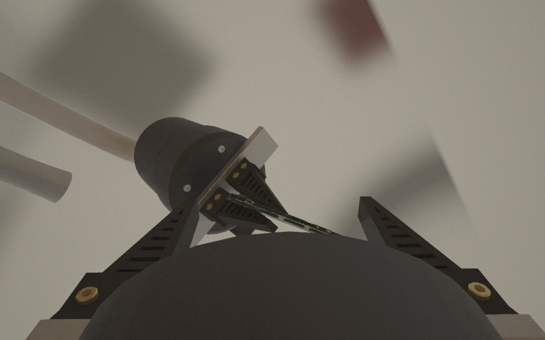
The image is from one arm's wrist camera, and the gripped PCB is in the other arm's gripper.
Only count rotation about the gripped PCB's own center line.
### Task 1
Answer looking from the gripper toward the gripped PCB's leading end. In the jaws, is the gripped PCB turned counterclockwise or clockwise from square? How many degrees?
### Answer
clockwise, 18°

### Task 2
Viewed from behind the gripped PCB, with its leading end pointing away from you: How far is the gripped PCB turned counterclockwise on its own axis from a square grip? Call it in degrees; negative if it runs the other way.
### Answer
-18

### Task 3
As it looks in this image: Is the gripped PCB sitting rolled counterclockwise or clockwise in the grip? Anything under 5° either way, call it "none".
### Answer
counterclockwise

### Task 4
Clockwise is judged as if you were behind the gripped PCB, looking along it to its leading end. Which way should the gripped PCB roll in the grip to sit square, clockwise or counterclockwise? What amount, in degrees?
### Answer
counterclockwise, 18°
